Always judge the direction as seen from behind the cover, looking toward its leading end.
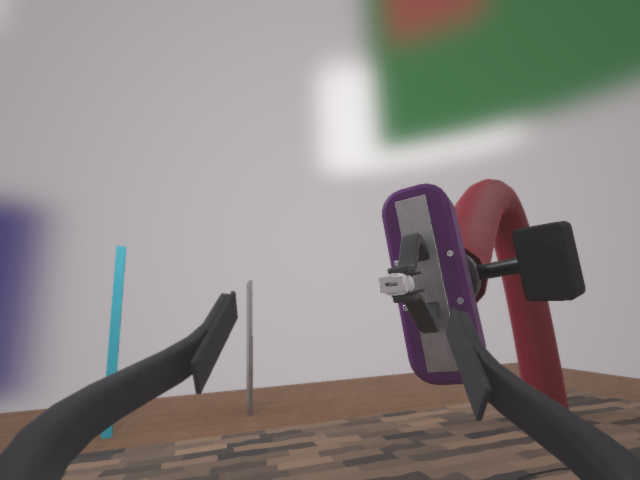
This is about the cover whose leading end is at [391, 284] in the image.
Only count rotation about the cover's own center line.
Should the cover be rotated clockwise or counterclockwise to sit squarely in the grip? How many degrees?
Clockwise, 5°

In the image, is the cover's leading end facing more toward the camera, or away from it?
Toward

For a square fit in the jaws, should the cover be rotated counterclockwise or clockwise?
Clockwise
